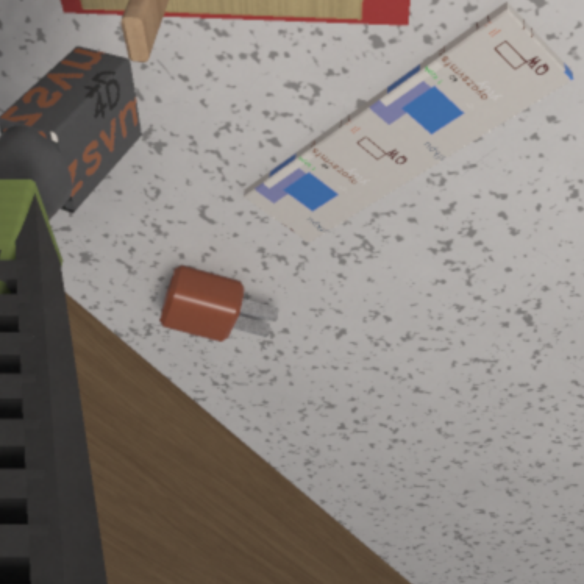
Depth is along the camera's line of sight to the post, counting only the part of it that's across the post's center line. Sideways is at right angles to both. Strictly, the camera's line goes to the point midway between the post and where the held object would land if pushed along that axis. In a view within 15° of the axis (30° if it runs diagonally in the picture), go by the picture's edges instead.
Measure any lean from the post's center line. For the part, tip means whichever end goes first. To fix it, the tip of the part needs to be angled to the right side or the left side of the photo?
It needs to be angled to the left side.
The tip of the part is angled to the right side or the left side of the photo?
It is angled to the right side.
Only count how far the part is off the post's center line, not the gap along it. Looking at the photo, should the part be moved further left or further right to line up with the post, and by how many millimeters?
Further right, 0.9 mm
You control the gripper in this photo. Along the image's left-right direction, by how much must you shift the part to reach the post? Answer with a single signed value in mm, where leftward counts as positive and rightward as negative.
-0.9 mm
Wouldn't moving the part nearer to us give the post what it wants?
Yes
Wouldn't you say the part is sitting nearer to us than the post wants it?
No
